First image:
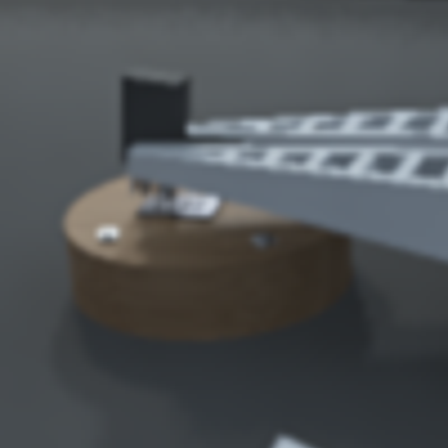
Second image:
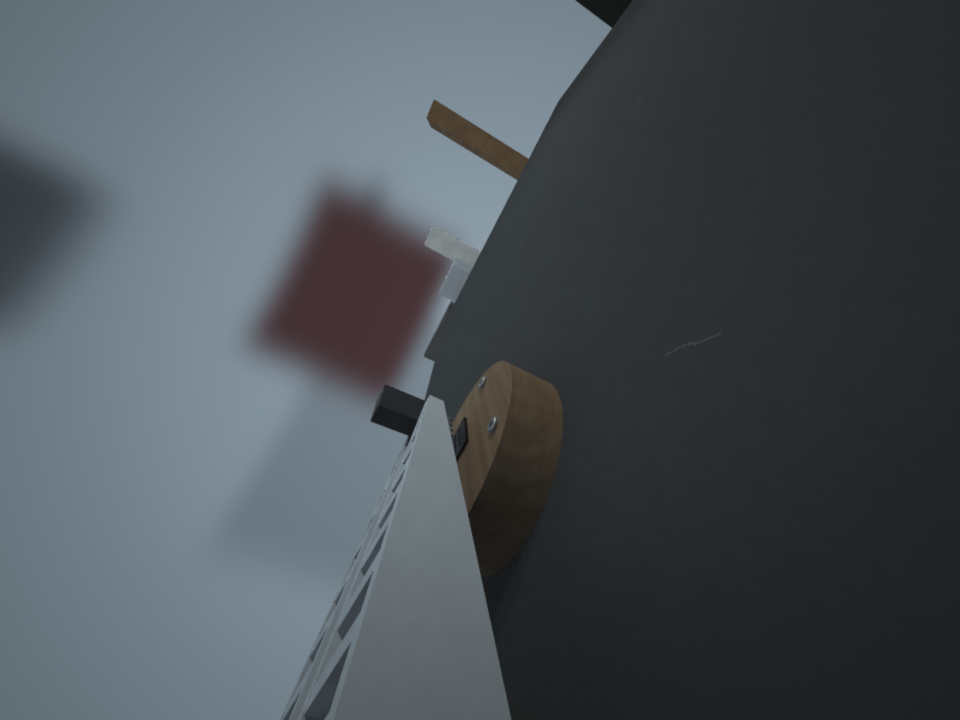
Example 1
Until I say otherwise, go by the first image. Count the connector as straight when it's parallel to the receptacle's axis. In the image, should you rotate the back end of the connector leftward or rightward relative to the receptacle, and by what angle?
Leftward, 5°
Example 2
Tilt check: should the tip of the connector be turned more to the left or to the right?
right
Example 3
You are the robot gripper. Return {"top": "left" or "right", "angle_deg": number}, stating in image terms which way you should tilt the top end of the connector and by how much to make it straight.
{"top": "left", "angle_deg": 5}
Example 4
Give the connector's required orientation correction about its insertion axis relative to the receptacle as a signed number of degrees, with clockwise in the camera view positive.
-8°
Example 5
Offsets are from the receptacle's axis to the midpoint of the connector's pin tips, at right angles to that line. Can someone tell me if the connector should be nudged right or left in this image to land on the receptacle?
It should be nudged right.
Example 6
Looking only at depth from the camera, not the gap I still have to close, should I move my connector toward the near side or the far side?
Toward the near side.
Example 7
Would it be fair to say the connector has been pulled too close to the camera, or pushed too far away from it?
pushed
